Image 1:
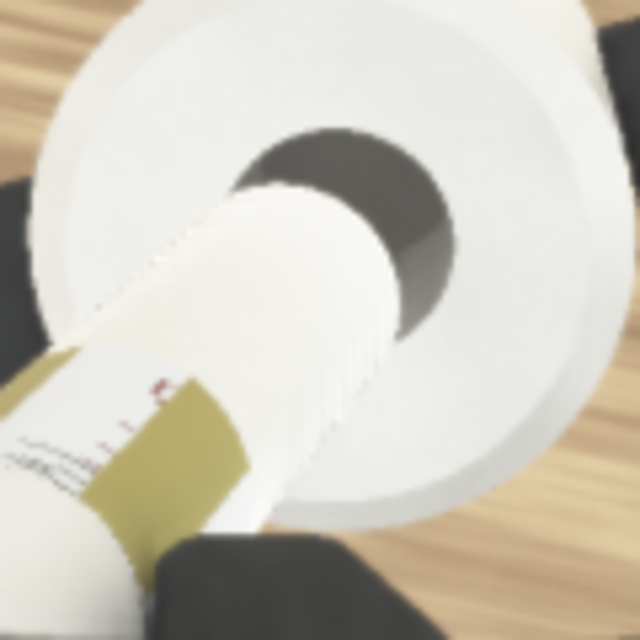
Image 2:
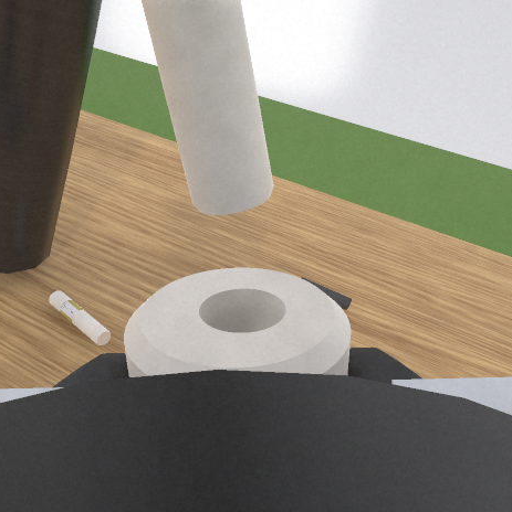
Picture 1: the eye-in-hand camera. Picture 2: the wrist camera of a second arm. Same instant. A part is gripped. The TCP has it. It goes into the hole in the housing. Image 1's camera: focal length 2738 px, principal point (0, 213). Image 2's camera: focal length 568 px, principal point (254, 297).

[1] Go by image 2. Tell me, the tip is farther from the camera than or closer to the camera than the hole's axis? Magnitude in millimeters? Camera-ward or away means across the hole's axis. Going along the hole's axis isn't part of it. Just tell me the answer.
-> 1.4 mm farther
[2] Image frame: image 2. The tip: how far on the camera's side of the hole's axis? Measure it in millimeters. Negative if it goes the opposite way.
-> -1.4
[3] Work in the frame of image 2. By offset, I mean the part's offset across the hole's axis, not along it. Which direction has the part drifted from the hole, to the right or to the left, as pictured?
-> It has drifted to the left.
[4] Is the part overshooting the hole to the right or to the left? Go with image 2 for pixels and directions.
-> left
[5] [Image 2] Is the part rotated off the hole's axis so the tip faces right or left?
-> right
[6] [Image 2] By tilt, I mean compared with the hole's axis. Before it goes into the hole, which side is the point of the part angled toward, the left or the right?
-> It's angled toward the right.
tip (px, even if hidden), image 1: (290, 291)
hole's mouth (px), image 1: (335, 243)
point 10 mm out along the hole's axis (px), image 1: (321, 289)
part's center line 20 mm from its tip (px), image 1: (162, 428)
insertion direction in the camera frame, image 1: [0.19, -0.20, 0.96]
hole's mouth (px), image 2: (242, 309)
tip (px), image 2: (234, 200)
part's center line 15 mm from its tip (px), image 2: (207, 76)
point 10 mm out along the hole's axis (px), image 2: (240, 242)
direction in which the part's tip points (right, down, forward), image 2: [0.18, 0.86, 0.48]
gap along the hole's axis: 15.3 mm
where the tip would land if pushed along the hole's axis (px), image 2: (237, 304)
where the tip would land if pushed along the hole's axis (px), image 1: (315, 221)
